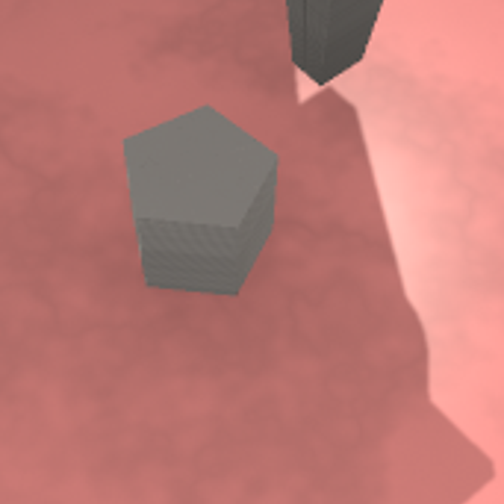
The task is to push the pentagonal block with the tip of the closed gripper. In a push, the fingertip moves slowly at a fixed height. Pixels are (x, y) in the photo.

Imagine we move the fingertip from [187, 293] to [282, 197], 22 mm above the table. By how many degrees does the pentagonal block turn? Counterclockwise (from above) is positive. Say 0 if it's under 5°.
47
